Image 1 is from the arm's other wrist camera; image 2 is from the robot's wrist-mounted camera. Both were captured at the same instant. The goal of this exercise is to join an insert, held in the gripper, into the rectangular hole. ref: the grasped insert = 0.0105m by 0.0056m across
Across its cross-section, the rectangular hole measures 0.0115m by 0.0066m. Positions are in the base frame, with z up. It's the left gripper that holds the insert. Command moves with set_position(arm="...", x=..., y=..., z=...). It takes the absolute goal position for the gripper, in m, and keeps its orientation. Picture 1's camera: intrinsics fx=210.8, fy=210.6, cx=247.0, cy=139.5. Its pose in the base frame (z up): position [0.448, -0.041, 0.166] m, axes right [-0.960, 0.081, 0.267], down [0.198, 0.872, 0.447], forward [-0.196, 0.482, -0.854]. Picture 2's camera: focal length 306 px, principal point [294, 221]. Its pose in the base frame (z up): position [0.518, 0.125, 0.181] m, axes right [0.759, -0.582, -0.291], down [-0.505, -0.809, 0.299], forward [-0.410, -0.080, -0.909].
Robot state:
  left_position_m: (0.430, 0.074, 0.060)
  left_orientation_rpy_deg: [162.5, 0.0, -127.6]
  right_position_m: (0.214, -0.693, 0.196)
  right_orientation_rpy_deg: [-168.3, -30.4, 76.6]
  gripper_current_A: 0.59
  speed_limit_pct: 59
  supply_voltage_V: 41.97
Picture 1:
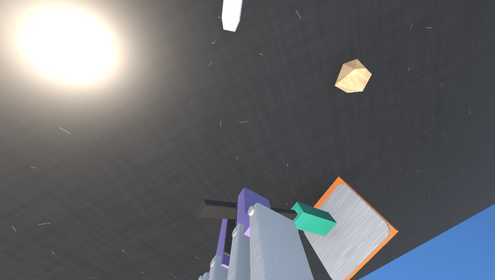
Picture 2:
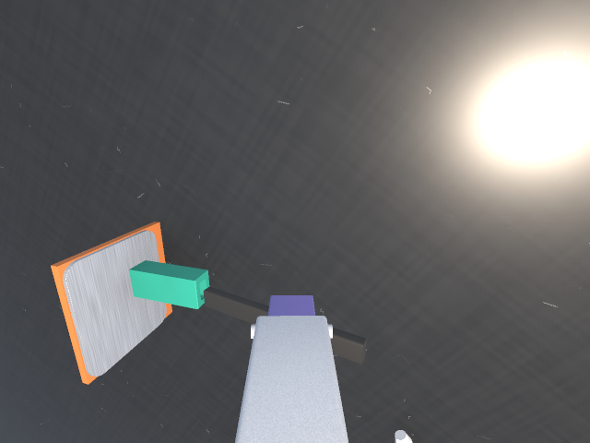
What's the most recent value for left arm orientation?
[162.5, 0.0, -127.6]
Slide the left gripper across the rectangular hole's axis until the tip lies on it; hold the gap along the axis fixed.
set_position(arm="left", x=0.430, y=0.075, z=0.055)
